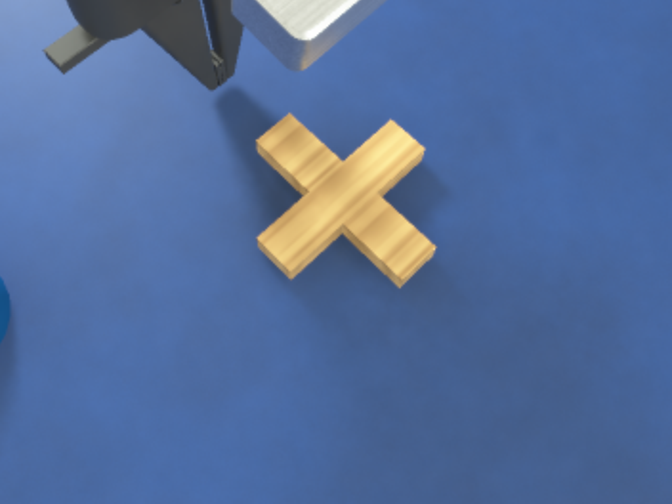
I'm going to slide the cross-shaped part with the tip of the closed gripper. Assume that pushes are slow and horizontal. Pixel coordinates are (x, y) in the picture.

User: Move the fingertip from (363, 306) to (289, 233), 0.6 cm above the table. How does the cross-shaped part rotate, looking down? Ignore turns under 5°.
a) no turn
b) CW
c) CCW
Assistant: b
